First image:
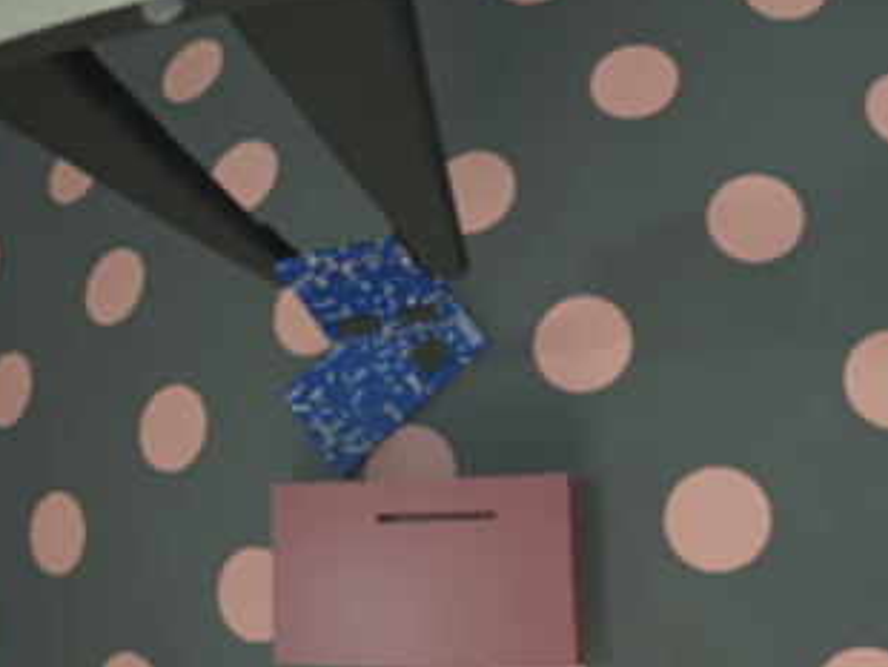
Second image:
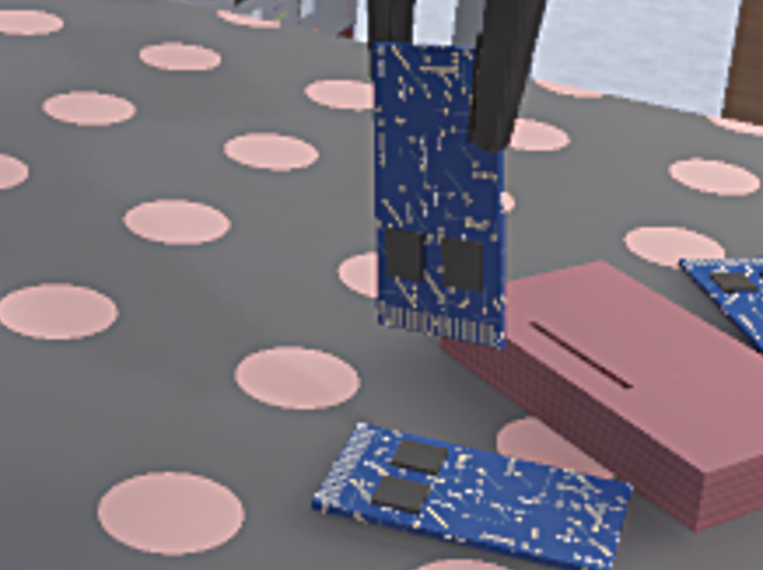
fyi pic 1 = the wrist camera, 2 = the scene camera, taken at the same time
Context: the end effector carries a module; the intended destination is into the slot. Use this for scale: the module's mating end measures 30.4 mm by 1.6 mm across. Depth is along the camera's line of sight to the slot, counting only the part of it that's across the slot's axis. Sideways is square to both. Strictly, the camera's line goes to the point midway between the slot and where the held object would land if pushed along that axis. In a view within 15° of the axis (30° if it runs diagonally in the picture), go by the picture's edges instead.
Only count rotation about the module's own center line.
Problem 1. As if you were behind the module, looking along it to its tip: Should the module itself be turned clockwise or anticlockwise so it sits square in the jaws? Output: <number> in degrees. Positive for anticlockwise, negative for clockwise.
-13

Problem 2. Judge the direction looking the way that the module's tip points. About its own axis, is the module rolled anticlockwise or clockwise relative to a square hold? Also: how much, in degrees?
anticlockwise, 13°

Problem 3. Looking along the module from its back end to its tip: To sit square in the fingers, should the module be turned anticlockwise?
no
